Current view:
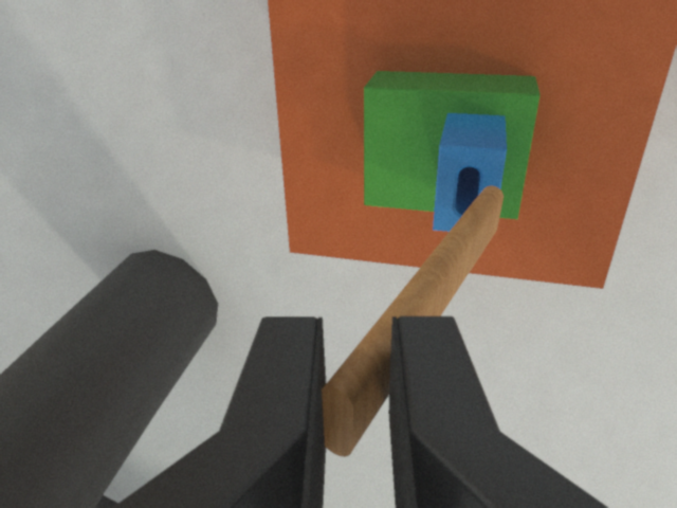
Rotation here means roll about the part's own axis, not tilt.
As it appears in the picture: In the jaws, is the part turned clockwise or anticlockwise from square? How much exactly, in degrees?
2.7° clockwise
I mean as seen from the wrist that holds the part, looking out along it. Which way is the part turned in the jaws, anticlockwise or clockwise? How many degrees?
2.7° clockwise
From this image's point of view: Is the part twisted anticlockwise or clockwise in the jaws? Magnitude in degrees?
2.7° clockwise
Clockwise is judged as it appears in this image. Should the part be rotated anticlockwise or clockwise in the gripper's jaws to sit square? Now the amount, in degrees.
2.7° anticlockwise
